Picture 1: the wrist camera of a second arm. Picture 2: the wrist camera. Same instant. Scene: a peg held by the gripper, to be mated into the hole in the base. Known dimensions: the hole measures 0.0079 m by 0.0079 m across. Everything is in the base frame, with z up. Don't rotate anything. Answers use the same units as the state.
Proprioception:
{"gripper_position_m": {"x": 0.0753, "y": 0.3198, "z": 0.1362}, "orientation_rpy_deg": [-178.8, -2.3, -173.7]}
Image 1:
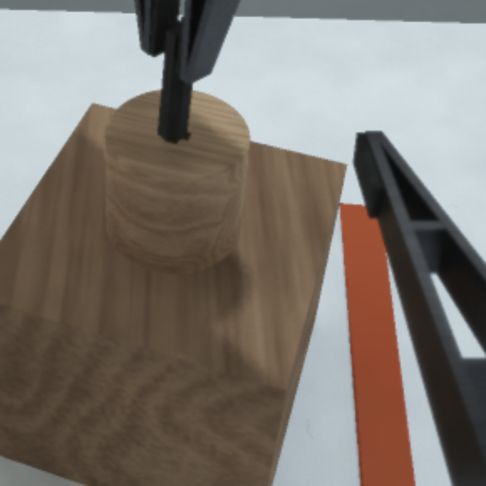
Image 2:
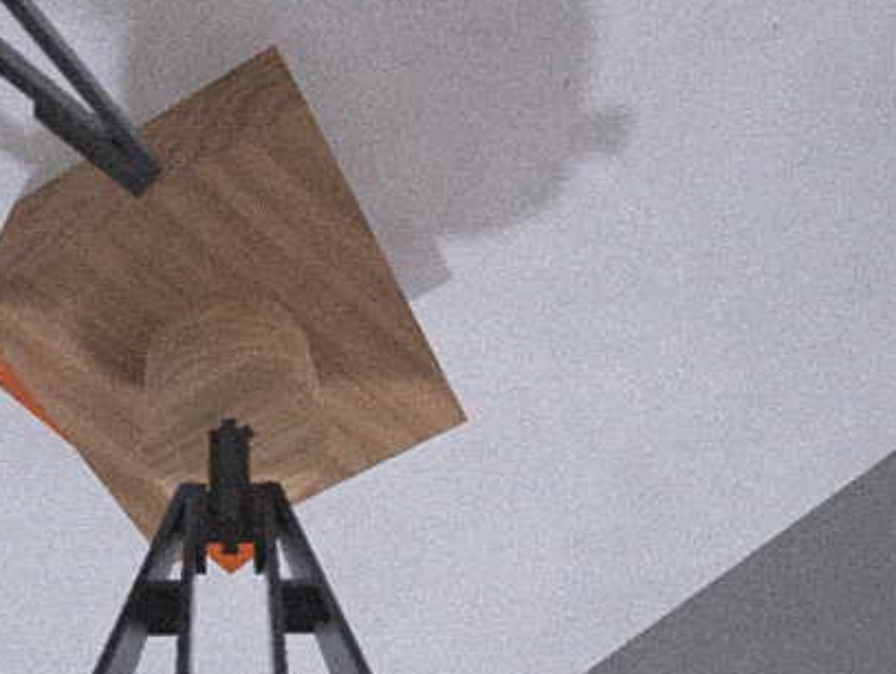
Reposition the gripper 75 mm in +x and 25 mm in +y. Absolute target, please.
{"x": 0.1503, "y": 0.3448, "z": 0.1362}
